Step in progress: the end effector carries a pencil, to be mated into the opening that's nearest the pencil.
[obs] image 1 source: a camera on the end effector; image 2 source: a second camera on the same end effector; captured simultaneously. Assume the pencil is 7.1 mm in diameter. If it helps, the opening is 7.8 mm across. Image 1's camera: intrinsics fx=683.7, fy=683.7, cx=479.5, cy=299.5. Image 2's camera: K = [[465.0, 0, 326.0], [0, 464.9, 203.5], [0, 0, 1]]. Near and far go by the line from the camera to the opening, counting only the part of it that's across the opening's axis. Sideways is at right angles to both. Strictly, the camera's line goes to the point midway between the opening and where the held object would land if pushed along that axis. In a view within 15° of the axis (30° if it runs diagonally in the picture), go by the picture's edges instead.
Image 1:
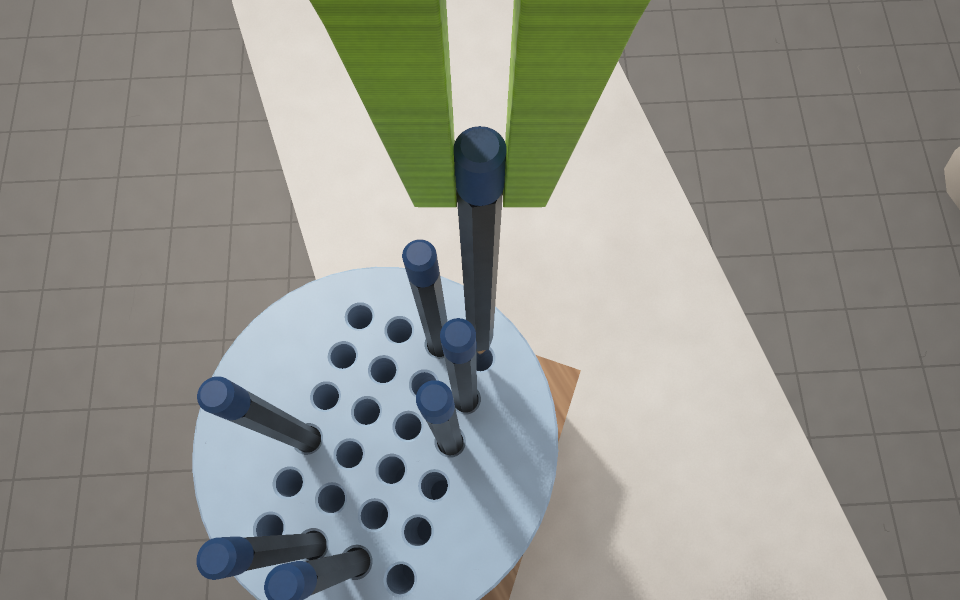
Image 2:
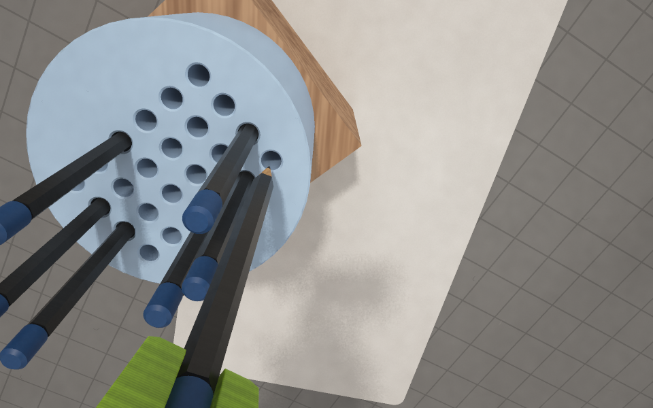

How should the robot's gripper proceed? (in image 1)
It's lined up and straight, so push it straight in.
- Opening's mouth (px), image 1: (480, 358)
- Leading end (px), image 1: (480, 353)
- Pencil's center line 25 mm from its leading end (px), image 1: (480, 331)
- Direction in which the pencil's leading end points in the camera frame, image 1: [0.00, 0.31, 0.95]
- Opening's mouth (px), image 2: (271, 161)
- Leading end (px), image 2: (269, 167)
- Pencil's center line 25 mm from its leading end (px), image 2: (260, 193)
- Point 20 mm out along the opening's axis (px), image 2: (264, 179)
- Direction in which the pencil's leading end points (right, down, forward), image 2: [0.00, -0.40, 0.91]
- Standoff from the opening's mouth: 0.0065 m
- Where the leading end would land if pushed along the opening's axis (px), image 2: (271, 161)
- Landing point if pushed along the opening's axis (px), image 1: (480, 358)
